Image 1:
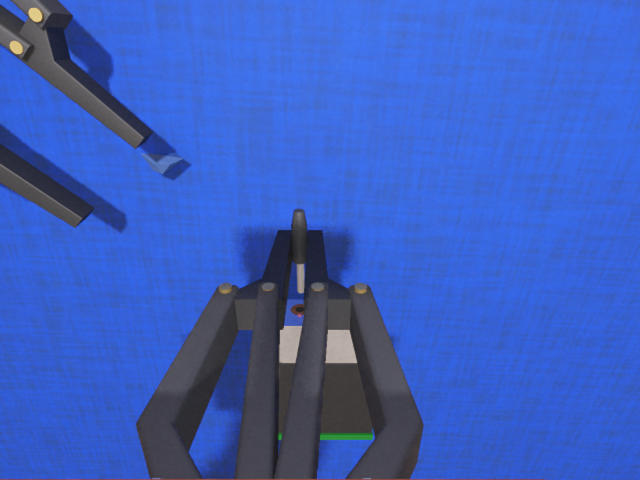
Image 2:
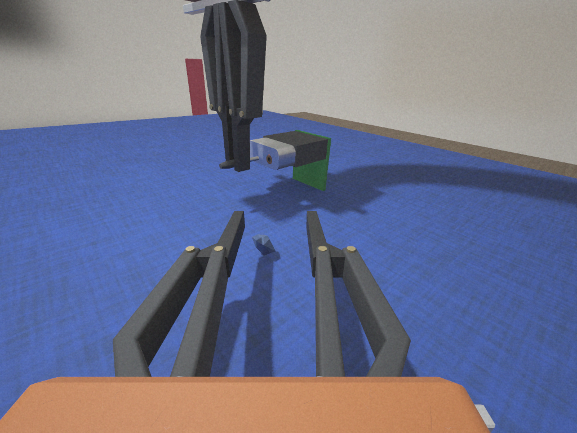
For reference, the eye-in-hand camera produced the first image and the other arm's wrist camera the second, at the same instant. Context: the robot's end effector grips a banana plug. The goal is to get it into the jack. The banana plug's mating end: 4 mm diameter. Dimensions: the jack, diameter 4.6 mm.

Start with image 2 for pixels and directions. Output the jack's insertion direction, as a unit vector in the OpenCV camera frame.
[0.72, -0.32, 0.62]
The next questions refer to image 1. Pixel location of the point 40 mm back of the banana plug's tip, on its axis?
(299, 218)
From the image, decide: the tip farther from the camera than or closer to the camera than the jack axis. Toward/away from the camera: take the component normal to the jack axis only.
closer
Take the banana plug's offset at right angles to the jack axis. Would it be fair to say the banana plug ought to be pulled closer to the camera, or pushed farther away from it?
pushed
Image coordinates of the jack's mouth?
(299, 309)
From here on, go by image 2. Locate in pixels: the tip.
(258, 158)
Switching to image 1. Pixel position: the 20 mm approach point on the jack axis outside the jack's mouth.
(298, 276)
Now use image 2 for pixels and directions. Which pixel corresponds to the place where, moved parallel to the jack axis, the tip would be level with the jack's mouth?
(268, 155)
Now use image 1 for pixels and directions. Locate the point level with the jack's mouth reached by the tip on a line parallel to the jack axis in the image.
(301, 314)
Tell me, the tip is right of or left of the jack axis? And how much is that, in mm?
right, 0.8 mm
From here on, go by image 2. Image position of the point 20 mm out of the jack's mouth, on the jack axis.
(254, 163)
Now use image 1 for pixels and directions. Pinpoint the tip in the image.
(301, 291)
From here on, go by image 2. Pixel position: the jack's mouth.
(269, 159)
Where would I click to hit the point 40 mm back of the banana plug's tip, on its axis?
(224, 165)
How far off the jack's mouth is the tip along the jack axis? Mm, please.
13.8 mm
